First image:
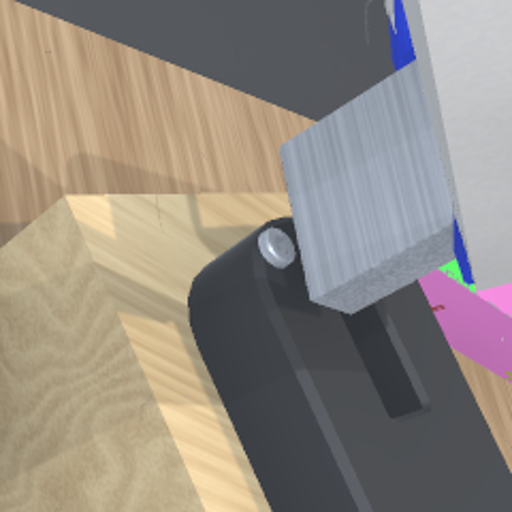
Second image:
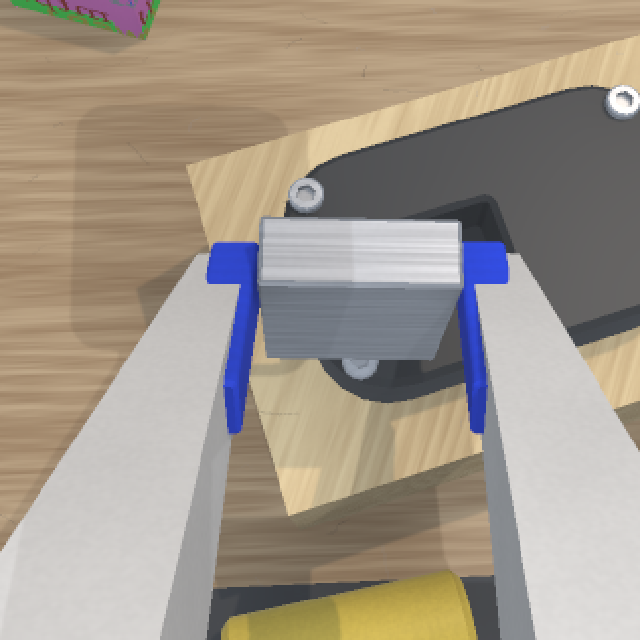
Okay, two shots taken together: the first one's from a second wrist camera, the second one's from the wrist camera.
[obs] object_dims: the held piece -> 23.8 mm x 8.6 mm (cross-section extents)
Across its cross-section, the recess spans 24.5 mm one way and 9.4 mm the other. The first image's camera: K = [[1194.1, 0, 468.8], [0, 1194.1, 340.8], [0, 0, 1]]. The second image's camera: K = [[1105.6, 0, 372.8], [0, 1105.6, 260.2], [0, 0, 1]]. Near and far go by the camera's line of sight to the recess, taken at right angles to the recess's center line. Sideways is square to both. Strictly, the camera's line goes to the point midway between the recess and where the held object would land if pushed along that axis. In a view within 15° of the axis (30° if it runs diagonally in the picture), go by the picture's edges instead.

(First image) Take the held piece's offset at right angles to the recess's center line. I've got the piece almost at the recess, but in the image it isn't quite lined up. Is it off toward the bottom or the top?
top
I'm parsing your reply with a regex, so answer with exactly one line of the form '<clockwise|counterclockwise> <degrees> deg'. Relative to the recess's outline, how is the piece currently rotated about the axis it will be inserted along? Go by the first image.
clockwise 18 deg
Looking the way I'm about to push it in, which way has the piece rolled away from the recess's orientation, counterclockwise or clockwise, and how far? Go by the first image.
Clockwise, 18°.
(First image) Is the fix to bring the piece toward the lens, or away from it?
Away from the lens, 5.7 mm.
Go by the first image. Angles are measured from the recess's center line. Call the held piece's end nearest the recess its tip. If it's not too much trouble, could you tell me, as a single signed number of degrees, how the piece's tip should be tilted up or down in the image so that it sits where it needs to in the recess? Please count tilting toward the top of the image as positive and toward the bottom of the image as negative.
-4°
